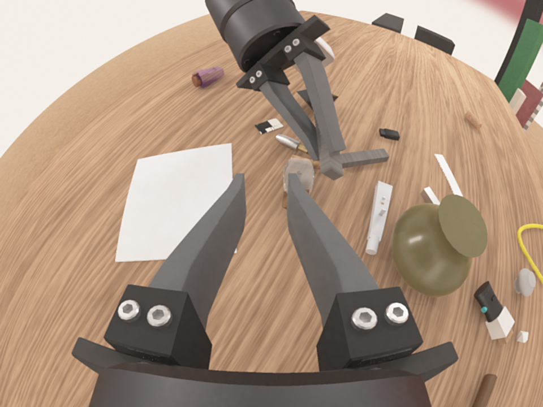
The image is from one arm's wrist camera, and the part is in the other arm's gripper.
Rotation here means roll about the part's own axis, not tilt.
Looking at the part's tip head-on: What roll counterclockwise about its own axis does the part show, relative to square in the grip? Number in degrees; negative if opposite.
4
